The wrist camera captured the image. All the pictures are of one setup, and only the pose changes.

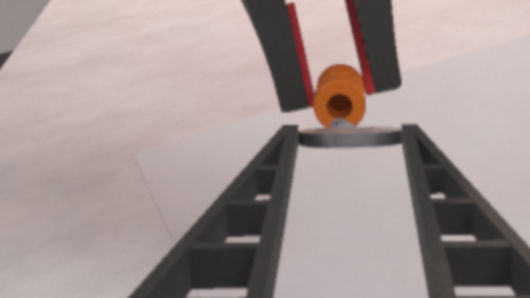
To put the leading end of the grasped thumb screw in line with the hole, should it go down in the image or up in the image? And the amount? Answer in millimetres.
up, 2.2 mm

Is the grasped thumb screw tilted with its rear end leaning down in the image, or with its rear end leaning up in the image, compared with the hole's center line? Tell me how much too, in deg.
up, 9°

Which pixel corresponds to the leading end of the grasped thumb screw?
(339, 129)

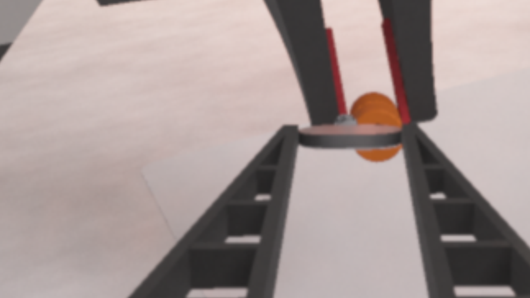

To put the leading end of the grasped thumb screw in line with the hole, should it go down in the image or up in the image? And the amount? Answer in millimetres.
down, 4.7 mm

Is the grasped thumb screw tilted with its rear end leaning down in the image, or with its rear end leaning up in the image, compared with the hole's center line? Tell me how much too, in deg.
up, 6°

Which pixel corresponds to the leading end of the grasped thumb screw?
(345, 125)

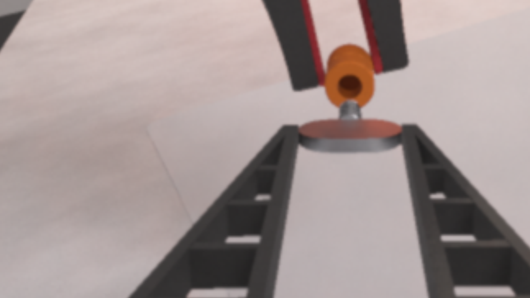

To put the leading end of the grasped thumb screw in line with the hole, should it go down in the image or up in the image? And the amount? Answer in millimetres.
0.0 mm

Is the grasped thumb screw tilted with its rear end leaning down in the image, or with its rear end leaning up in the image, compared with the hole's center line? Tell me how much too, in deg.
0°

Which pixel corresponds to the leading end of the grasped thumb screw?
(349, 110)

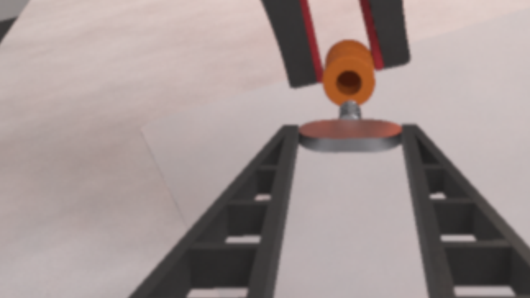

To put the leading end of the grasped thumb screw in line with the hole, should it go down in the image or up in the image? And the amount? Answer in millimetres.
up, 3.2 mm

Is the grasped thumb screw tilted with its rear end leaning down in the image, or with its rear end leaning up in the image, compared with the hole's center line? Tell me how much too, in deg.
0°

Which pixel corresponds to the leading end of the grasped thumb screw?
(349, 111)

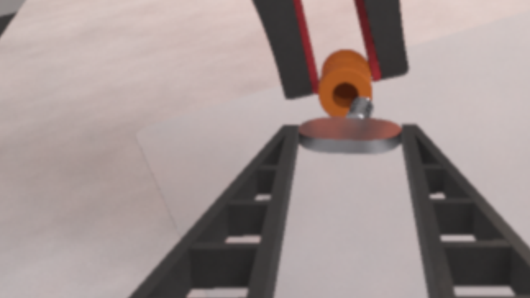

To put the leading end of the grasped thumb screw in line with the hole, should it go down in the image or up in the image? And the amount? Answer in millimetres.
up, 0.8 mm

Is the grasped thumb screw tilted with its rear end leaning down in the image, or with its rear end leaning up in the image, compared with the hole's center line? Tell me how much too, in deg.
down, 2°

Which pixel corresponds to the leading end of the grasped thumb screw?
(363, 107)

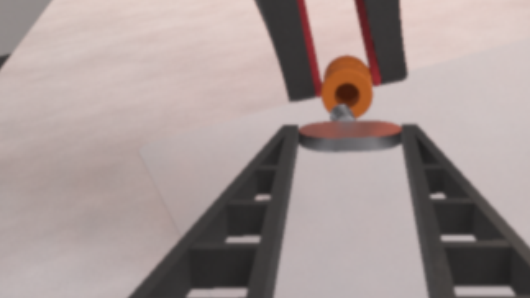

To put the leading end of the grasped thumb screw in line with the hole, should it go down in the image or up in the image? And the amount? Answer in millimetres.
up, 0.9 mm

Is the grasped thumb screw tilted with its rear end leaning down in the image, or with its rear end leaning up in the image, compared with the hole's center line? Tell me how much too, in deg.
0°

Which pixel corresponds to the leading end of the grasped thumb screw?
(340, 115)

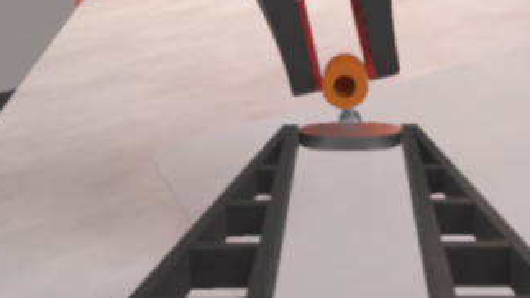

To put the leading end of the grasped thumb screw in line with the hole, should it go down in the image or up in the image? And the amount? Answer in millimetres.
up, 0.7 mm

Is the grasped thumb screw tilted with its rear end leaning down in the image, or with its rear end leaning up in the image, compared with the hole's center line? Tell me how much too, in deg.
0°

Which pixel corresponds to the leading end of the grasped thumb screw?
(349, 118)

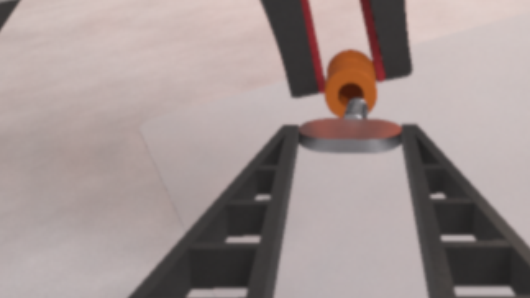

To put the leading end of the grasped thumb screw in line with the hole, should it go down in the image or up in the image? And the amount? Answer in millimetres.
down, 0.2 mm

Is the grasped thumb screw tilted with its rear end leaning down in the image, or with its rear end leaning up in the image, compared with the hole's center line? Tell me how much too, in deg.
down, 1°

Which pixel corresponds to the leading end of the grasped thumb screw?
(357, 109)
